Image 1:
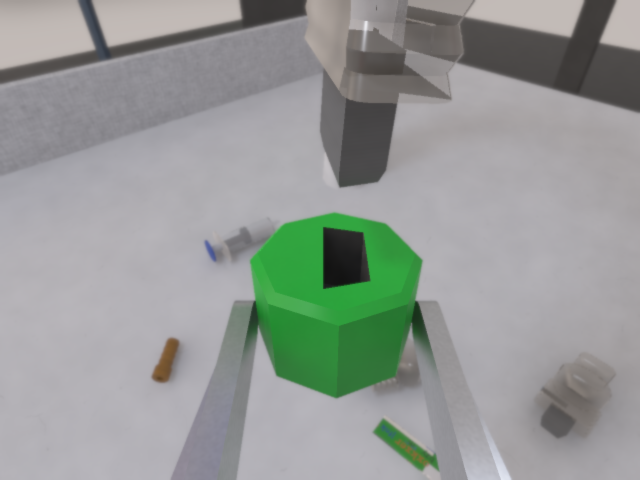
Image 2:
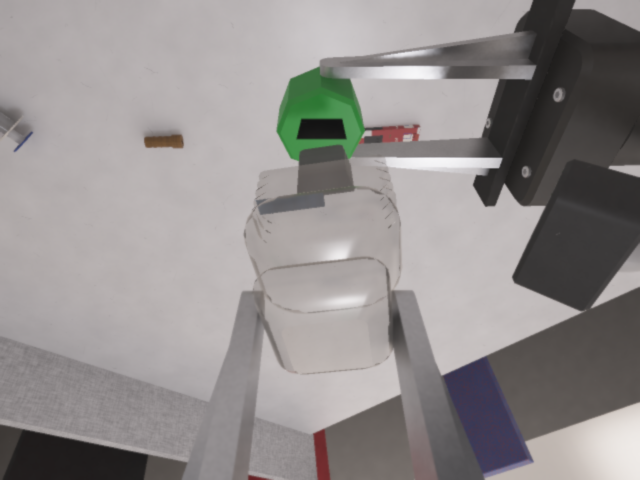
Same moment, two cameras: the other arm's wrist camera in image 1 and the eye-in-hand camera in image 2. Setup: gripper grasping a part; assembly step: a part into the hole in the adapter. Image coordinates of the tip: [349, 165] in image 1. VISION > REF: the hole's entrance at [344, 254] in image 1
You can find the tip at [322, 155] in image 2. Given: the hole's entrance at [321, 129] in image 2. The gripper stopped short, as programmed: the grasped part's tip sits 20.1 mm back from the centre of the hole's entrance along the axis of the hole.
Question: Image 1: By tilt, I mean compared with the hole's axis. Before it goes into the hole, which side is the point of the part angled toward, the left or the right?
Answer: It's angled toward the left.

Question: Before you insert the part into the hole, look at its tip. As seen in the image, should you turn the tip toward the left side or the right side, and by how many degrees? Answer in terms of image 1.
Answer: The right side, 4 degrees

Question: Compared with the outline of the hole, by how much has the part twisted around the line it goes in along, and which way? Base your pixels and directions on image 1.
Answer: Anticlockwise, 9°.

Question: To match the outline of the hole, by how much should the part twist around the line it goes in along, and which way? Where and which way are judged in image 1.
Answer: Clockwise, 9°.

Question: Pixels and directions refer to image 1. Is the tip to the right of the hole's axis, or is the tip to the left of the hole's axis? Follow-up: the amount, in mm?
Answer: 0 mm

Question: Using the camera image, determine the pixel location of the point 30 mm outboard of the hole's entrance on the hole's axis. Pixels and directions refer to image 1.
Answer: [350, 108]

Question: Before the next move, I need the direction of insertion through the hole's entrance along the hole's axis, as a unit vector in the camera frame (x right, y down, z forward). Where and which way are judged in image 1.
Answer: [0.00, 0.81, 0.58]

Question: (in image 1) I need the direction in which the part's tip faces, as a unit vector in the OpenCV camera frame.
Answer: [-0.06, 0.81, 0.58]

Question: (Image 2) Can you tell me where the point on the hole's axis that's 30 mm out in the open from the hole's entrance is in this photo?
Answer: [323, 171]

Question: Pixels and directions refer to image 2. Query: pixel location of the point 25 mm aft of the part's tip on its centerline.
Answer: [323, 192]

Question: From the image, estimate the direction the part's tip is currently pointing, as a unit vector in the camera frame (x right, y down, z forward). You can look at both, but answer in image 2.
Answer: [-0.01, -0.64, 0.77]

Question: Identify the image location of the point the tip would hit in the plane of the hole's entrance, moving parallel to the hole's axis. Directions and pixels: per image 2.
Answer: [321, 128]

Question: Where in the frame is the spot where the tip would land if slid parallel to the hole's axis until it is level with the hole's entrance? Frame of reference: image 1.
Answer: [345, 254]
